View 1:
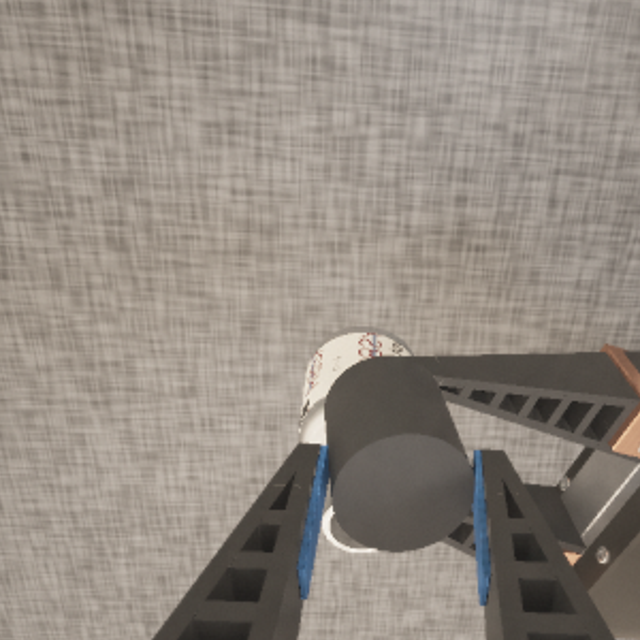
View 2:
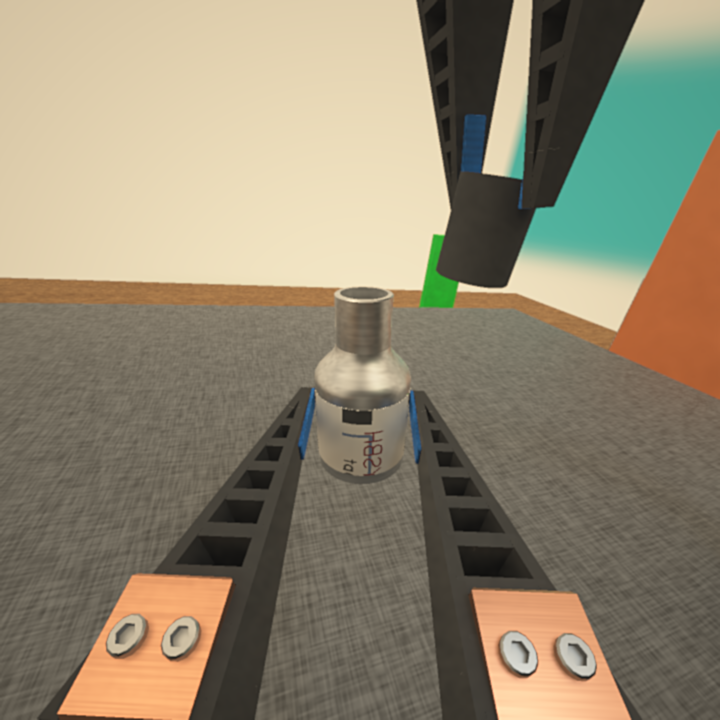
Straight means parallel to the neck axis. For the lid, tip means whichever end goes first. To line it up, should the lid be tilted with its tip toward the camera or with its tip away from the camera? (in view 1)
Tilt it 6° with its tip toward the camera.

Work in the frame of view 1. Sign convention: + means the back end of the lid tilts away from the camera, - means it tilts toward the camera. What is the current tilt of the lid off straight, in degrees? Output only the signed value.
-6

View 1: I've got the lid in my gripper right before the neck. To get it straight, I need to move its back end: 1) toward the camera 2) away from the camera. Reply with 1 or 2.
2

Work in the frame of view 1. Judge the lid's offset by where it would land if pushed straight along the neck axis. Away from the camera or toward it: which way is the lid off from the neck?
toward

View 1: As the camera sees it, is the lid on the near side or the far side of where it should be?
the near side

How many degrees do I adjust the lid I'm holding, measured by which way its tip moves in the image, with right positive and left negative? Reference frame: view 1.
5°

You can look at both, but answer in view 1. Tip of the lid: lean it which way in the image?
Right

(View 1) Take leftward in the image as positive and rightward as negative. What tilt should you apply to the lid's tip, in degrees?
-5°

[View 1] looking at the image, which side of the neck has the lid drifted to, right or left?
right
